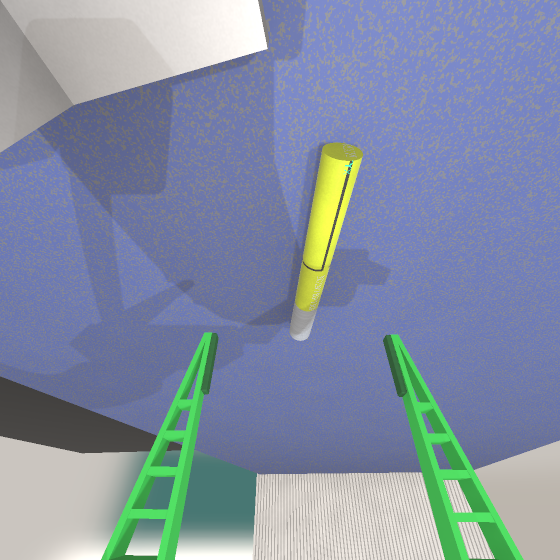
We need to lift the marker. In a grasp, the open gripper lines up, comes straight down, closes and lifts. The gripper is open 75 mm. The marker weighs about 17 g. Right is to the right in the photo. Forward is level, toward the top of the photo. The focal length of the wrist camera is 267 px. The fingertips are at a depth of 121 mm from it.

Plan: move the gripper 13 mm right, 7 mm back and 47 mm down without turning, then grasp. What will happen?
It's held firmly, and lifts cleanly.

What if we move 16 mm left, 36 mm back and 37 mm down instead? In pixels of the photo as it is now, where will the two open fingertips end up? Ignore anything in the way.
[211, 311] and [328, 312]

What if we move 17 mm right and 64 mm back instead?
[262, 385] and [380, 386]
